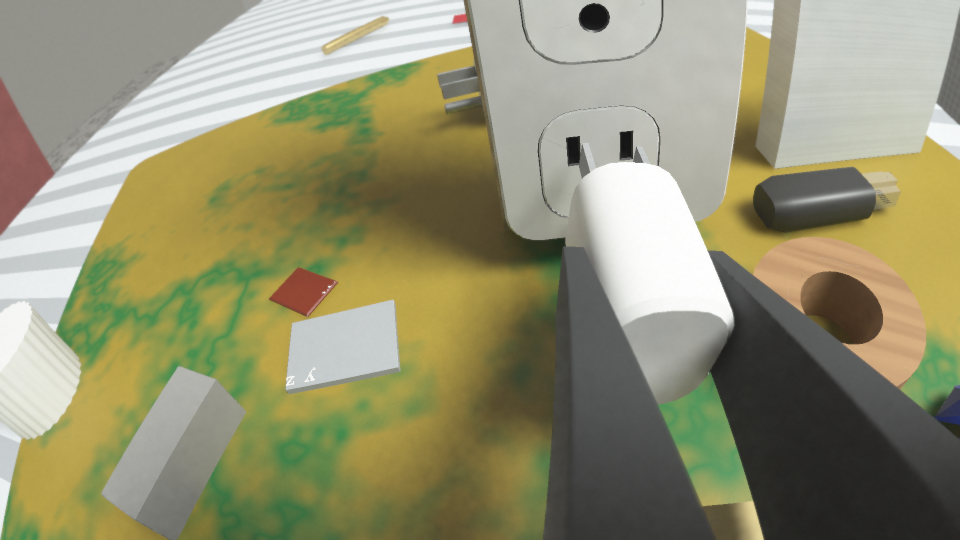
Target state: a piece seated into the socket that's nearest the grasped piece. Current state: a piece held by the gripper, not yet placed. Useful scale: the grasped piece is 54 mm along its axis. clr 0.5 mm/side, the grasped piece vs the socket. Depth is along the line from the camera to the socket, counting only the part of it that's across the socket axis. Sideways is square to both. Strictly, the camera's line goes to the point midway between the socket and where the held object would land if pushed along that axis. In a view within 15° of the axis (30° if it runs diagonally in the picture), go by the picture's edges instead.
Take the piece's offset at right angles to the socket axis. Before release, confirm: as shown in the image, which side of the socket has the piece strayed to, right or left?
Right
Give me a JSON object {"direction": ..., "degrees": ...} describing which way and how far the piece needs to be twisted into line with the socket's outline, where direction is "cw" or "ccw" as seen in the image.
{"direction": "ccw", "degrees": 9}
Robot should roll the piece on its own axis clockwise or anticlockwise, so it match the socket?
anticlockwise
